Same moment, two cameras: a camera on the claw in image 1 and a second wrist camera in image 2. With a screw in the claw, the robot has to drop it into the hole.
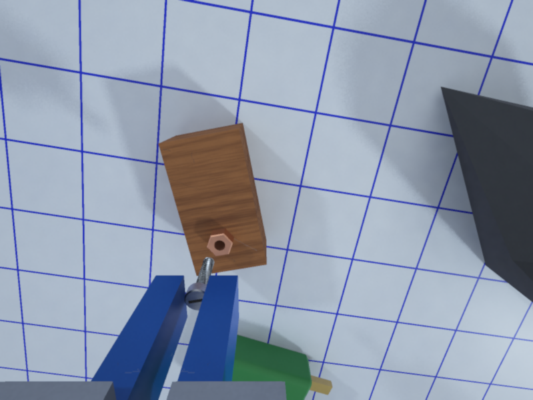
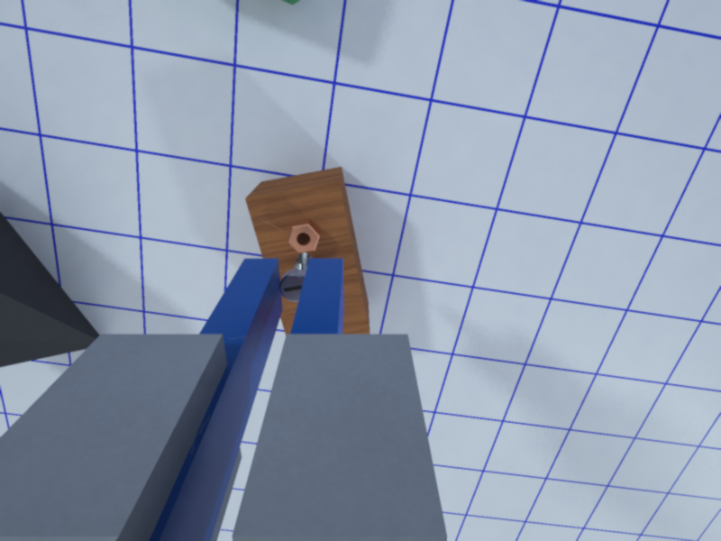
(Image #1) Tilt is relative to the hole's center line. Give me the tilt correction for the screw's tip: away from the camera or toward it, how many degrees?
Away from the camera, 2°

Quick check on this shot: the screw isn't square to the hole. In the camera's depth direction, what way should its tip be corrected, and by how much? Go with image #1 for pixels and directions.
Away from the camera, 2°

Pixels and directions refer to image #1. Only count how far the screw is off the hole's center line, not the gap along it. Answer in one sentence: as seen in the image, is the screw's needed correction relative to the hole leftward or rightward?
Its needed correction is rightward.
